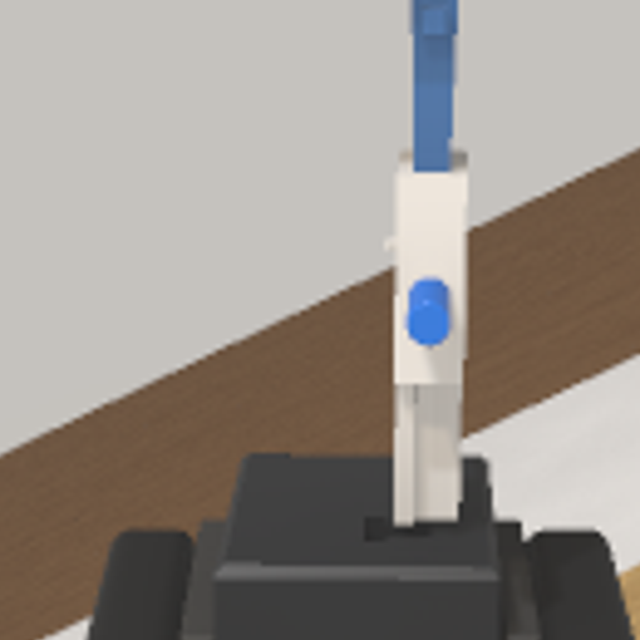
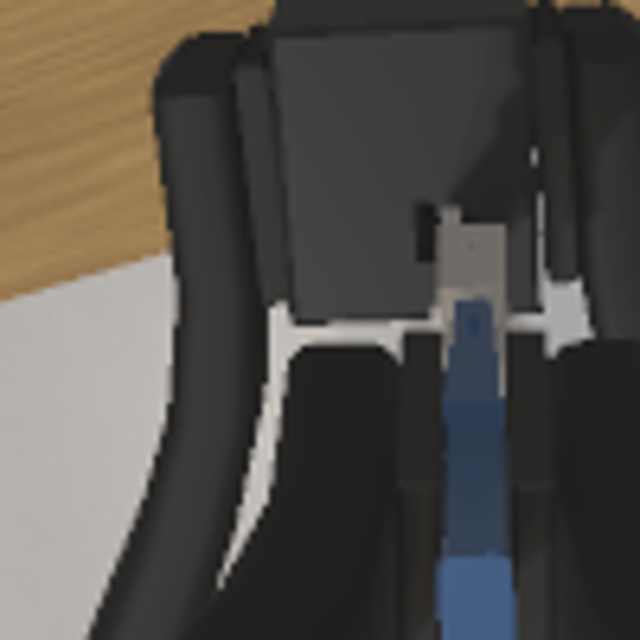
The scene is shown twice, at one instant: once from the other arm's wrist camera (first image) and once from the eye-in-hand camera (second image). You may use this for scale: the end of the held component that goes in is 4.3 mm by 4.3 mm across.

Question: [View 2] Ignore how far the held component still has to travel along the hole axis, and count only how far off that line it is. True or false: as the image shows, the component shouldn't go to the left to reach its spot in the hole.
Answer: False
